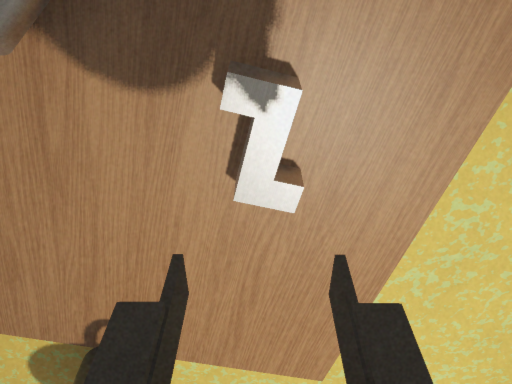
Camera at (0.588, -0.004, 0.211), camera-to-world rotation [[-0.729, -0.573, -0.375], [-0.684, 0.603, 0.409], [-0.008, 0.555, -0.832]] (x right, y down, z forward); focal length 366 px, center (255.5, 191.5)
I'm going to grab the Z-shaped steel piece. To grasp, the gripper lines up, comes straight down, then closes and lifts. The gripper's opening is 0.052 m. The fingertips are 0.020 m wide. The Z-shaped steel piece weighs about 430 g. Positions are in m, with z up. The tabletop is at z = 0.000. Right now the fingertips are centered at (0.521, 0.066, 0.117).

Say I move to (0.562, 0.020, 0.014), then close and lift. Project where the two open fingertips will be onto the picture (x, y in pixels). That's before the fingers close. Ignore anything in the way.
(211, 33) and (315, 33)

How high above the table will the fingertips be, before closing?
0.014 m

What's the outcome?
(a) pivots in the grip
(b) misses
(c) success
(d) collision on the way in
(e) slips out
b

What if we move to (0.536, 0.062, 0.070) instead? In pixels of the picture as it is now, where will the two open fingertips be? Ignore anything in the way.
(182, 172) and (299, 172)

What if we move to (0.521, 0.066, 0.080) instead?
(200, 210) and (317, 211)
